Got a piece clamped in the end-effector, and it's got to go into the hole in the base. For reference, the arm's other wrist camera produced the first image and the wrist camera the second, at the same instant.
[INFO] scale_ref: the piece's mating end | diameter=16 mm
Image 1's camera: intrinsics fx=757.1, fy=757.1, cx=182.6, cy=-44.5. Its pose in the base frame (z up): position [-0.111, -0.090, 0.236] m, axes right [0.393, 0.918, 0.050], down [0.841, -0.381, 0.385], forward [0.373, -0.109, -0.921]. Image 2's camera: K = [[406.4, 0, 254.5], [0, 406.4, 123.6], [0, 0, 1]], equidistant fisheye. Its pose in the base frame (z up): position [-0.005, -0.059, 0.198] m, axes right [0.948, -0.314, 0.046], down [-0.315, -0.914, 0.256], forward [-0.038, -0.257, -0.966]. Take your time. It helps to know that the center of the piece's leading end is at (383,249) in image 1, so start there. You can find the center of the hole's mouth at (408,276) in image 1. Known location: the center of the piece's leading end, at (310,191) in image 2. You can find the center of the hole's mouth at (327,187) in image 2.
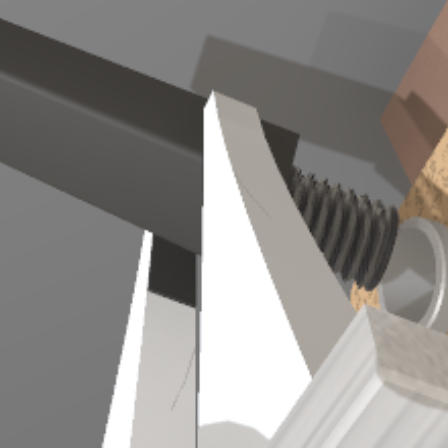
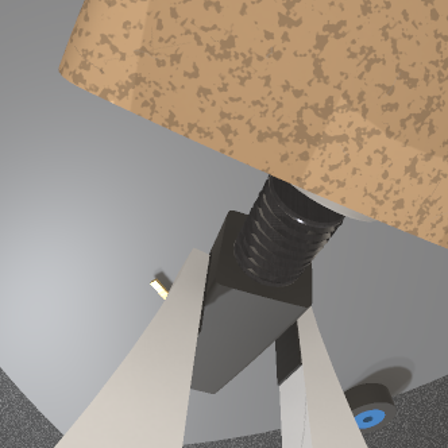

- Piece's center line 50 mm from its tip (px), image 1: (129,141)
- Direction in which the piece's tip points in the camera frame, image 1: [0.92, 0.35, -0.16]
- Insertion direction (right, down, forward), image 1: [0.93, 0.32, 0.18]
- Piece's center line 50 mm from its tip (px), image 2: (226,318)
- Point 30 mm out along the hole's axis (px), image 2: (247,315)
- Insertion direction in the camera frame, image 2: [0.44, -0.87, -0.21]
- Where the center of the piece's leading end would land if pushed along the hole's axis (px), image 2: (319,175)
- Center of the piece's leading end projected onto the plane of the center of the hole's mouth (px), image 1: (400,254)
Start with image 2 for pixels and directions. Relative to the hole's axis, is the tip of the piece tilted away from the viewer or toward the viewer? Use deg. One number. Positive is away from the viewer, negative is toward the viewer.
-20.0
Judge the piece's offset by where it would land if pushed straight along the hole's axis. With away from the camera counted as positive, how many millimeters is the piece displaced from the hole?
4.4 mm
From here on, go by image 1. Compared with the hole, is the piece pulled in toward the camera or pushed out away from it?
Pushed out
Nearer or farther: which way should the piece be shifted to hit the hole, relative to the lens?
Nearer
